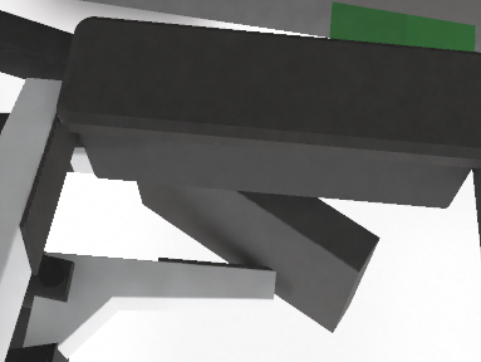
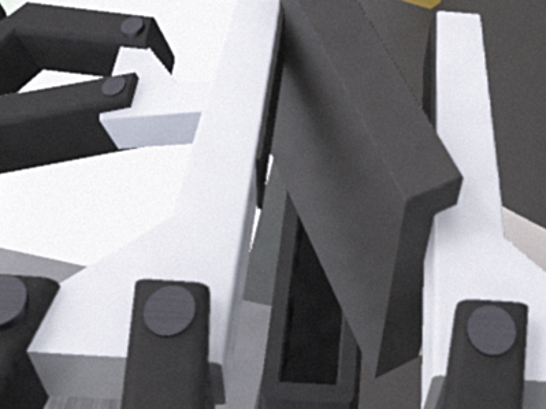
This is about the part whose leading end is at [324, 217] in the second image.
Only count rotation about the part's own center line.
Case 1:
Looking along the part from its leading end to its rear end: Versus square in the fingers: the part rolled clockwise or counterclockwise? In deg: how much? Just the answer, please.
29 degrees clockwise

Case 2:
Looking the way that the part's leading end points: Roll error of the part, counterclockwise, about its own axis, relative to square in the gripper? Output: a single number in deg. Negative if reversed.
29

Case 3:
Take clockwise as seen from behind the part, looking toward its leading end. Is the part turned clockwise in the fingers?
no
